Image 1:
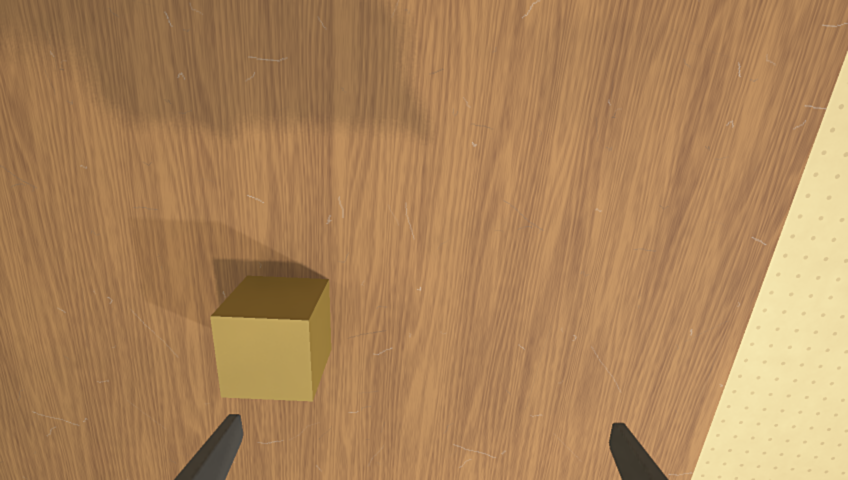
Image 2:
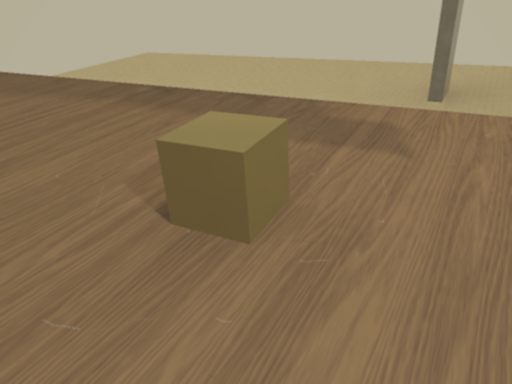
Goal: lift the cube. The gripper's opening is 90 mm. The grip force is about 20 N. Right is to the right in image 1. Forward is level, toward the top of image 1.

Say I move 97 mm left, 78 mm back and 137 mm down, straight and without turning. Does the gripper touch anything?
No

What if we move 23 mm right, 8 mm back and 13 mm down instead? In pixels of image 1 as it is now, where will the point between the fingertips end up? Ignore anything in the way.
(508, 418)

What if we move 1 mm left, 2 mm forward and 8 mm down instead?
(424, 402)

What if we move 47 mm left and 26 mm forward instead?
(220, 335)
